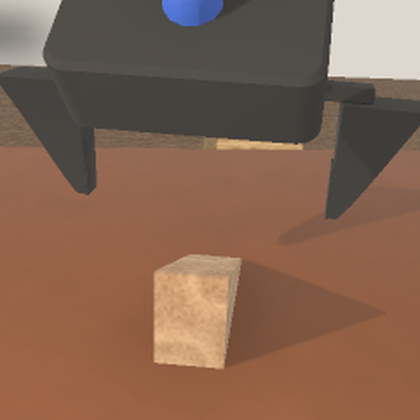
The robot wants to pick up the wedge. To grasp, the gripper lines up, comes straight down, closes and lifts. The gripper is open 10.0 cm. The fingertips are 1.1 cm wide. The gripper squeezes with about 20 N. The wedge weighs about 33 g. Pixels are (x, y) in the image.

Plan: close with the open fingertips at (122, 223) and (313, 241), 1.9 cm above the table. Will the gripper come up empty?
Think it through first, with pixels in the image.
Way in: clear.
Between the pads: nothing. They close 1.2 cm short of it.
Answer: Yes
